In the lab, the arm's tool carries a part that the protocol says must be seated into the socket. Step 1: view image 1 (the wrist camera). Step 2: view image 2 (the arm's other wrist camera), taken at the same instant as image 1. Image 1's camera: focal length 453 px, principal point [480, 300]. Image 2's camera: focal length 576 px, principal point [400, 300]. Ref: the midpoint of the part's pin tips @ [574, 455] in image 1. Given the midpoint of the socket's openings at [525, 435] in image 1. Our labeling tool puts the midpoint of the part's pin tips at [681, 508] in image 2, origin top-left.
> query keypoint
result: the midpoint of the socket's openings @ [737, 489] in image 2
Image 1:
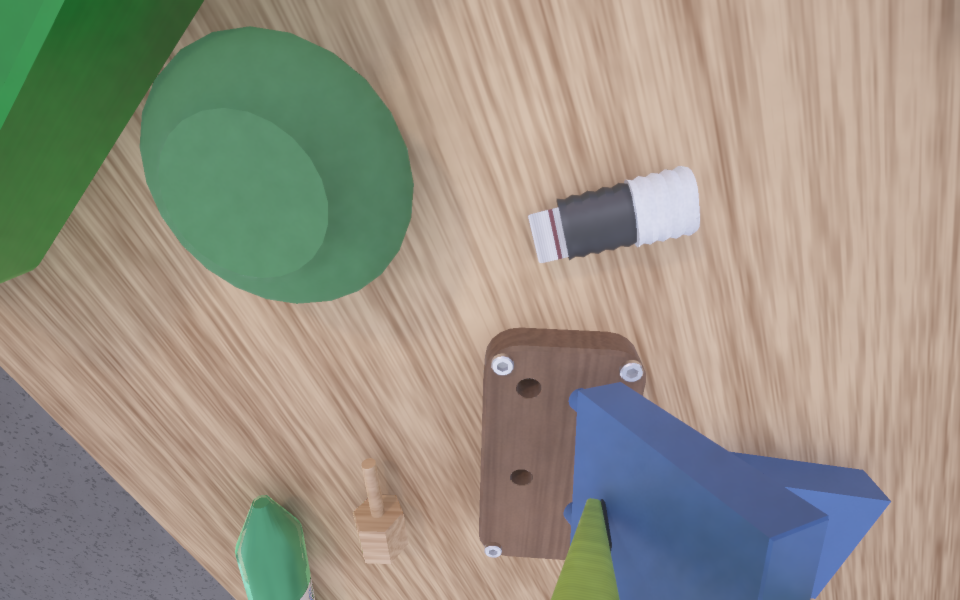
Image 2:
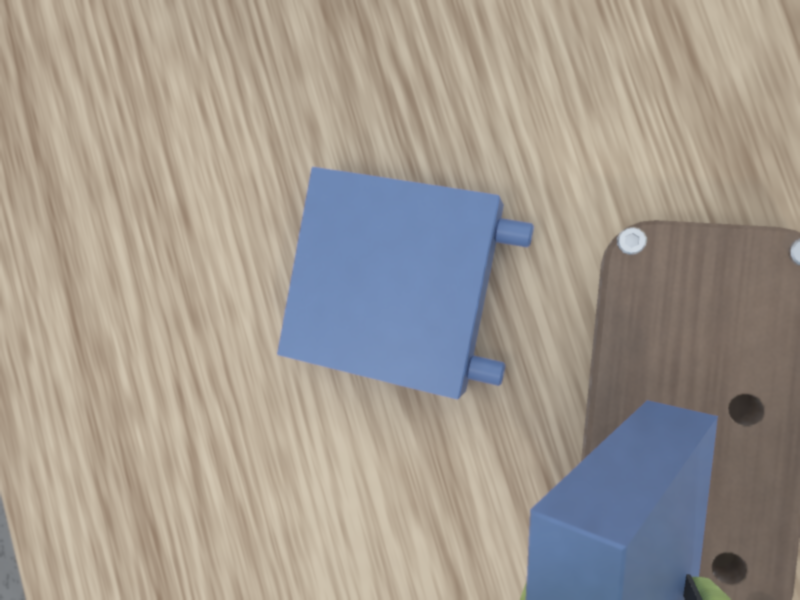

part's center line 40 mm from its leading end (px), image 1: [678, 562]
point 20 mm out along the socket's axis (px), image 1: [527, 488]
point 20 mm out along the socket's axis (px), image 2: [769, 522]
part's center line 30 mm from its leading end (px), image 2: [636, 581]
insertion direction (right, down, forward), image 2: [0.26, 0.00, 0.97]
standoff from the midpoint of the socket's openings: 10.4 mm
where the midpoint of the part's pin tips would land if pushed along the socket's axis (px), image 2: [671, 493]
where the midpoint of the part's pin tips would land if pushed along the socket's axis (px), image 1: [570, 430]
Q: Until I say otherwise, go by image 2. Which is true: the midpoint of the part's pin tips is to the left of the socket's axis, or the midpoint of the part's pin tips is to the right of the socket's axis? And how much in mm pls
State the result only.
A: left, 13.9 mm
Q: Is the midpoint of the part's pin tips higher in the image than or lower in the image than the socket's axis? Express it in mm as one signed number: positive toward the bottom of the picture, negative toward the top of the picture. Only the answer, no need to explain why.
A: 2.0
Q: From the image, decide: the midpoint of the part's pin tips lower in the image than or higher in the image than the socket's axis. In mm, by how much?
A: lower, 2.0 mm
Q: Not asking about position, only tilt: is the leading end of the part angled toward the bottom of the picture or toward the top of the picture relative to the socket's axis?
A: up
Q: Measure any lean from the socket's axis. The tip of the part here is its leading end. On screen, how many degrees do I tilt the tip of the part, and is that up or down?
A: 9°, down
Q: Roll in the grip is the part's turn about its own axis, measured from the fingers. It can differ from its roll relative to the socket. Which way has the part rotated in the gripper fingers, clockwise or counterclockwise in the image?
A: Counterclockwise
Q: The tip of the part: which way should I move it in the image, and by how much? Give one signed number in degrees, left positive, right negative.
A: 25°
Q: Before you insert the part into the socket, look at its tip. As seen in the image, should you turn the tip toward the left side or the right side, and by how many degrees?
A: The left side, 25 degrees
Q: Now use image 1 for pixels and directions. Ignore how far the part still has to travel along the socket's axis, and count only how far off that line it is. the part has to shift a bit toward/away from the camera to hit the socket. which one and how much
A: away, 1.1 mm
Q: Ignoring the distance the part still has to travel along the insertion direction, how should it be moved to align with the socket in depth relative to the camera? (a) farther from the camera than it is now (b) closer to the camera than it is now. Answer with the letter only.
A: a
